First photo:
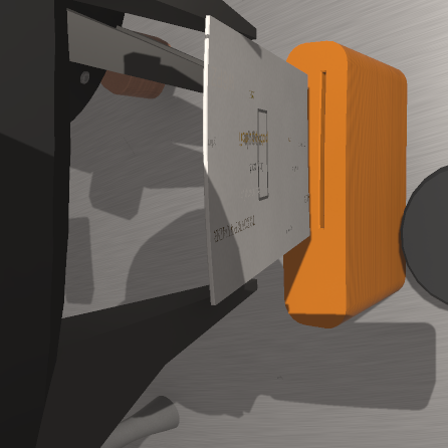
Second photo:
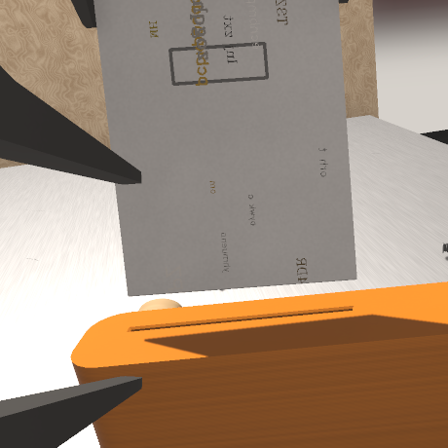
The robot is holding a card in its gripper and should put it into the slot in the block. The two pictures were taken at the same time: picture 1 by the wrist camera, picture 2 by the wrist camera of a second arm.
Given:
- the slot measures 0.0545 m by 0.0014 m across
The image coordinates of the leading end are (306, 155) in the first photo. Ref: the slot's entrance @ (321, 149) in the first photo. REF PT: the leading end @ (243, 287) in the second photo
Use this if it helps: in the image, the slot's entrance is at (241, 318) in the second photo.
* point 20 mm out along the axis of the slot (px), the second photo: (227, 242)
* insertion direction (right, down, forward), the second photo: [0.09, 0.90, 0.42]
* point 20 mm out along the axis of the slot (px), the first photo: (290, 148)
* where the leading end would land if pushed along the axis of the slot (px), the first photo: (319, 155)
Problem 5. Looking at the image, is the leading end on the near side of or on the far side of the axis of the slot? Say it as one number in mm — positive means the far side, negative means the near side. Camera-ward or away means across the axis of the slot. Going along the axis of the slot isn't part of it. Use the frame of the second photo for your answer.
-1.2
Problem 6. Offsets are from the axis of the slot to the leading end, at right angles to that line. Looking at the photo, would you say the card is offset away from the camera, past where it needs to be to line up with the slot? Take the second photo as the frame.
No
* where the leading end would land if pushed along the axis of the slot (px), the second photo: (248, 319)
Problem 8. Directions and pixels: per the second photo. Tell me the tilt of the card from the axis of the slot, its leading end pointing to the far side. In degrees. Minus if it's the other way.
-18
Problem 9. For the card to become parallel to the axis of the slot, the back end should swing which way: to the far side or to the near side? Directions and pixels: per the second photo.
near side
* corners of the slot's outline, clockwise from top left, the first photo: (321, 74), (324, 74), (323, 225), (319, 225)
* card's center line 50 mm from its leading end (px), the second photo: (223, 69)
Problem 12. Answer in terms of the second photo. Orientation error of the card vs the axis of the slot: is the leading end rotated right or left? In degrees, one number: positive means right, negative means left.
-5
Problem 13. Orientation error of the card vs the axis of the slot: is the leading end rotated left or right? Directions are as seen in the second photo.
left
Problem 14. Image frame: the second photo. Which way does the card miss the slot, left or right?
right
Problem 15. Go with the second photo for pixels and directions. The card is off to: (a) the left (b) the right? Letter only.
b
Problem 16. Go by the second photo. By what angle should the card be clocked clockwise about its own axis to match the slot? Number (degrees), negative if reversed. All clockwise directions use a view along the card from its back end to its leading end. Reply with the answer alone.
+1
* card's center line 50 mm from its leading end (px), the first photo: (262, 157)
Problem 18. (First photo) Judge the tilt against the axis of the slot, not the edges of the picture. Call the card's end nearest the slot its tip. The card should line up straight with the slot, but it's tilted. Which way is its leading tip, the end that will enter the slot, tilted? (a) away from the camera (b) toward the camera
a
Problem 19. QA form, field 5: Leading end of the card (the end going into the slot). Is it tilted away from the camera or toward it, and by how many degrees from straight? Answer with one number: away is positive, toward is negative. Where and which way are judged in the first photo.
18°
